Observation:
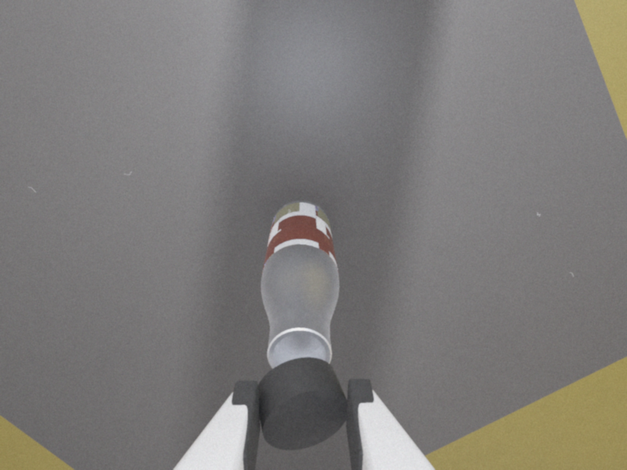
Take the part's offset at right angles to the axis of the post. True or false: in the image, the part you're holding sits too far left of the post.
True
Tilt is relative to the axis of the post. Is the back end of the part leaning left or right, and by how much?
Right, 15°
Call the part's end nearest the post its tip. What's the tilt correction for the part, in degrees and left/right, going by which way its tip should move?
15° right
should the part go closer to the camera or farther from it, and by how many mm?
closer to the camera, 5.6 mm
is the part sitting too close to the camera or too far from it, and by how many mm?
too far from the camera, 5.6 mm
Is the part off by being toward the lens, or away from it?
Away from the lens, 5.6 mm.
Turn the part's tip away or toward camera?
away
